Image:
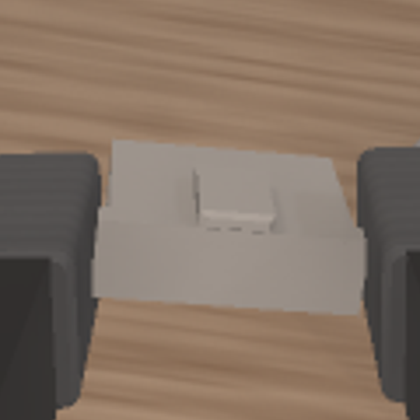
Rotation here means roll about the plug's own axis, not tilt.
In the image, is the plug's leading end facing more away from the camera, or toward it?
away

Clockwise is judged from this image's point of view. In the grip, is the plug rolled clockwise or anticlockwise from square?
clockwise

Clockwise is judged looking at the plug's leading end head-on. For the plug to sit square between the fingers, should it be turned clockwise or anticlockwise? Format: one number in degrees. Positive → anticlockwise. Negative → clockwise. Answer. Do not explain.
-8
